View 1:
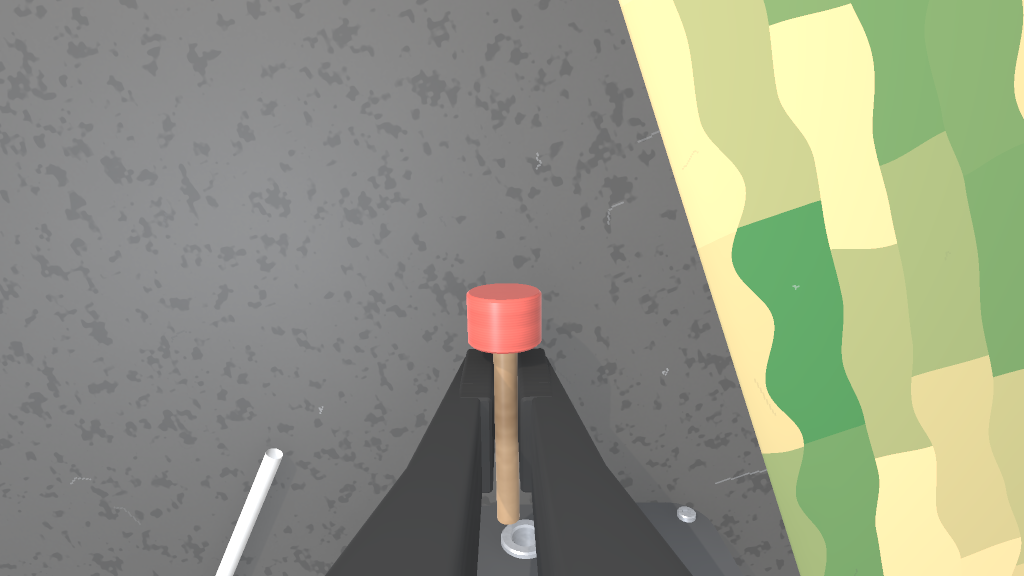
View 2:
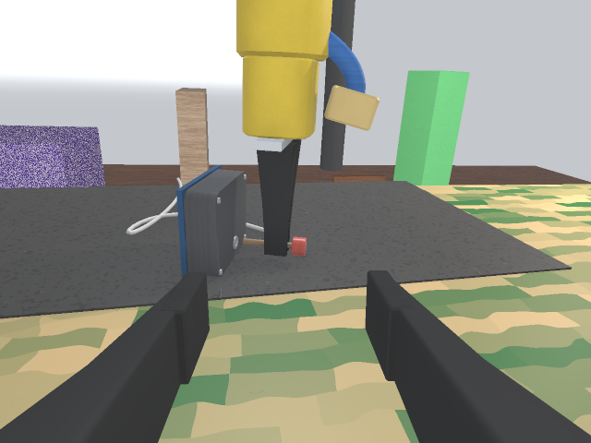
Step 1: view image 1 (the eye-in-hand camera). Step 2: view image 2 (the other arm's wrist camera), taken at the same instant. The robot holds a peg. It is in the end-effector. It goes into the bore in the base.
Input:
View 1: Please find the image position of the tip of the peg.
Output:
[508, 516]

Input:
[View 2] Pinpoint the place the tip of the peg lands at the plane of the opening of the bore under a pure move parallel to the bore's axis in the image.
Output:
[237, 240]

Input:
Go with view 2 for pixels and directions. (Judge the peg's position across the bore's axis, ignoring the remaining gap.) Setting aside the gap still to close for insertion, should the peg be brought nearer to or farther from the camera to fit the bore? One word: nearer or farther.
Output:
nearer

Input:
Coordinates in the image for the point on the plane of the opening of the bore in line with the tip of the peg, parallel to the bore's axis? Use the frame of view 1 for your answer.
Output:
[508, 536]

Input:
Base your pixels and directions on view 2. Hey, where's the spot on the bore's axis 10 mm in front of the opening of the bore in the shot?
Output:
[248, 243]

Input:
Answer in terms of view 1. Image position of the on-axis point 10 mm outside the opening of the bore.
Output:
[525, 497]

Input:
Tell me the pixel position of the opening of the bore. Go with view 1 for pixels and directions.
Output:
[525, 535]

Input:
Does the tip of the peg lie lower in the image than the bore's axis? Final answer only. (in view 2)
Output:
No

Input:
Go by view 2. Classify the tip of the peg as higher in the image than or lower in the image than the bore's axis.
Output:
Higher

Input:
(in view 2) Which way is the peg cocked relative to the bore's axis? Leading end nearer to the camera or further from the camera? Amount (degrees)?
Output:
0.6° nearer

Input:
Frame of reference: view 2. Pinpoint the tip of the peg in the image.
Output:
[243, 241]

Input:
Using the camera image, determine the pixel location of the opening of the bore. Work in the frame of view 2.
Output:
[236, 242]

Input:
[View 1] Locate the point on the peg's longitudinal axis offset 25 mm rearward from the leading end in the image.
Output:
[506, 416]

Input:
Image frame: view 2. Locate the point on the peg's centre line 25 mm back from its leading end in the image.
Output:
[272, 243]

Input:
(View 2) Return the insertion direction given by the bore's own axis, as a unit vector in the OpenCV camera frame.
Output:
[-0.99, -0.09, 0.11]

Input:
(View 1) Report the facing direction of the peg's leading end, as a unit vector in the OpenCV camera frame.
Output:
[0.01, 0.97, 0.22]
